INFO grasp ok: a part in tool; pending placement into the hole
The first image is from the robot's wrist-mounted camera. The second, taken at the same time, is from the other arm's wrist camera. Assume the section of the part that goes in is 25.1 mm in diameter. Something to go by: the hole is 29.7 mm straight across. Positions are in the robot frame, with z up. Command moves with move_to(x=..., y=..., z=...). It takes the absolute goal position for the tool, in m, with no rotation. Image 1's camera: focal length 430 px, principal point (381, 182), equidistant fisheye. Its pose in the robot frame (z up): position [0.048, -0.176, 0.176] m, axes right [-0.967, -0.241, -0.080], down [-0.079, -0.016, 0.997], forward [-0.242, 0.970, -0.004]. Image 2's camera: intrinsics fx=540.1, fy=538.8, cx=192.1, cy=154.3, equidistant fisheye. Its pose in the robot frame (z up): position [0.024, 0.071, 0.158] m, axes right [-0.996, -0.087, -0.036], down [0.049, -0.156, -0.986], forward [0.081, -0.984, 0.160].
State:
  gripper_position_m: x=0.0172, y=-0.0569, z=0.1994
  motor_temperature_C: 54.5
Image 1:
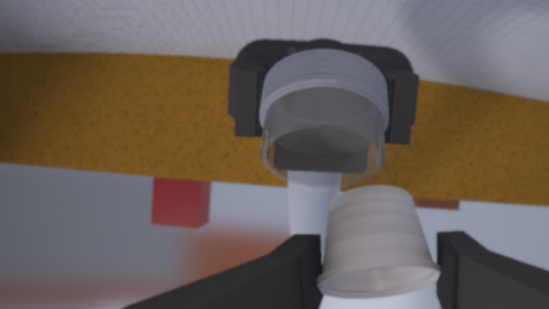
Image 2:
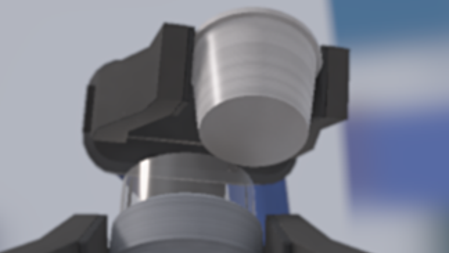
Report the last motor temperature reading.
54.5 C
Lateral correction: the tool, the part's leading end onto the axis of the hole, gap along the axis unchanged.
move_to(x=0.0340, y=-0.0718, z=0.1916)
